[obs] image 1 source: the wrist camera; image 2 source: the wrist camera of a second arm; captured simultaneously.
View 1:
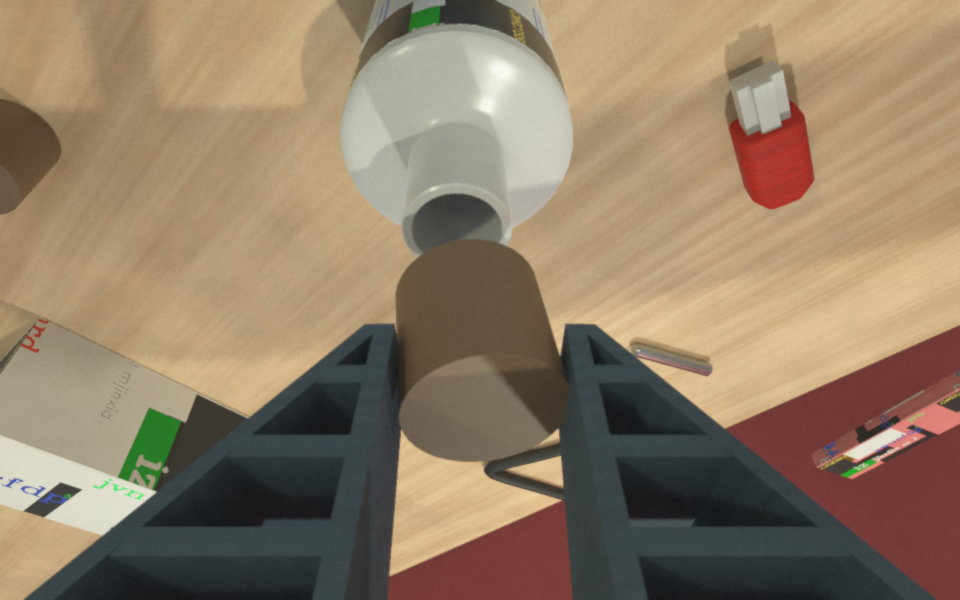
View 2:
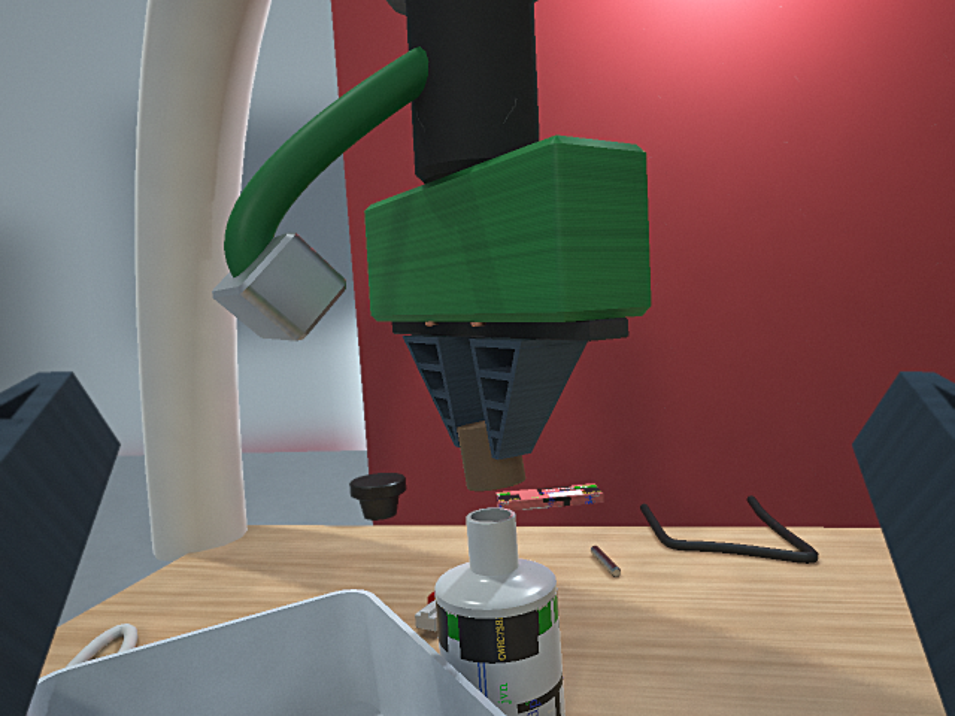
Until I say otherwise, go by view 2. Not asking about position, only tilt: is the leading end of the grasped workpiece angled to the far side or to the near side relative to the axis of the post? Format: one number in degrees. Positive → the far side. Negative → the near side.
-4
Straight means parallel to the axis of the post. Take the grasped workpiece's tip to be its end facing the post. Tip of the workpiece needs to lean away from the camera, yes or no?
Yes
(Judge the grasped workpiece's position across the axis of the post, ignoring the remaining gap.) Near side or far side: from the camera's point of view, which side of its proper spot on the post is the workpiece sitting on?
Far side
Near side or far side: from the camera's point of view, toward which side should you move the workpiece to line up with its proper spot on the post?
Near side
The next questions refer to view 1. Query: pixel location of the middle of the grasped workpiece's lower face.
(466, 295)
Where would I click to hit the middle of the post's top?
(457, 231)
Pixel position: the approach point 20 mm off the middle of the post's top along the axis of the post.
(456, 318)
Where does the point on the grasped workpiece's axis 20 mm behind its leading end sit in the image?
(483, 394)
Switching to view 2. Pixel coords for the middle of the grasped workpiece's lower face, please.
(496, 483)
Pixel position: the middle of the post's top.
(490, 515)
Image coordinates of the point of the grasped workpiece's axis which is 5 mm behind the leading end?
(494, 470)
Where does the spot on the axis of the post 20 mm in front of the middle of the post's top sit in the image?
(486, 462)
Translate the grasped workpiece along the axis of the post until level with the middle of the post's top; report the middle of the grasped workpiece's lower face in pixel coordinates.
(498, 511)
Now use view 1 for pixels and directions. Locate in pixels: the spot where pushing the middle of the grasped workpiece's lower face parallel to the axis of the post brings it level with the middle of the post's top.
(466, 251)
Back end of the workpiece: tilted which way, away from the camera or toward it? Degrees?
Toward the camera, 3°
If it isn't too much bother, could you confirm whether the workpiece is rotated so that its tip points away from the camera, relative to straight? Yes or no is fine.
Yes
